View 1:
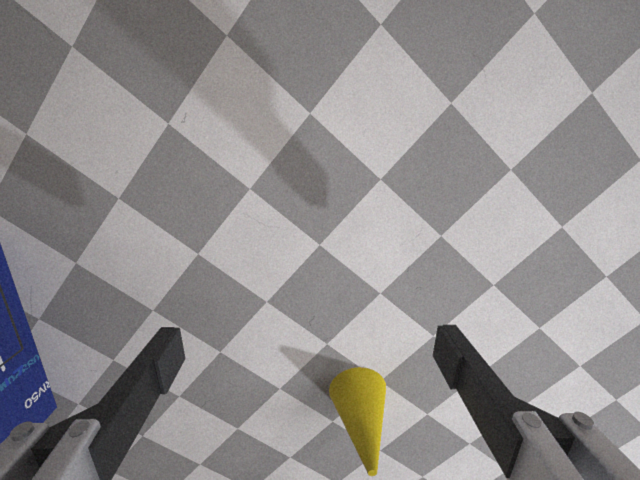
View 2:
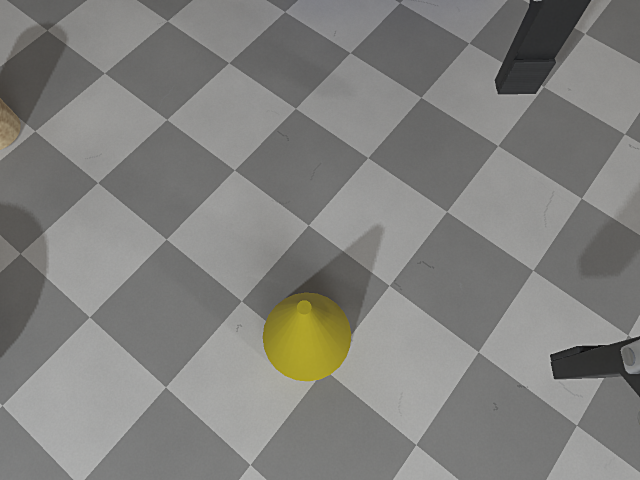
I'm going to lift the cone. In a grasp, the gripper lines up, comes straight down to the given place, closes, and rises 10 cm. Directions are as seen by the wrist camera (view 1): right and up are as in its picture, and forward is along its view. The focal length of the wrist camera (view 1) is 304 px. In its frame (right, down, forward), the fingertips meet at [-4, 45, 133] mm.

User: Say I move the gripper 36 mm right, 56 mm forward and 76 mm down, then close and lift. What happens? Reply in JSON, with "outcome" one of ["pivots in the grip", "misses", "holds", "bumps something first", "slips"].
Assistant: {"outcome": "holds"}

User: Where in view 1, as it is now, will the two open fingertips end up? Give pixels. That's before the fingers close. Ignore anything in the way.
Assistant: [283, 436] and [459, 432]

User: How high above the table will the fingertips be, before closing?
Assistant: 37 mm
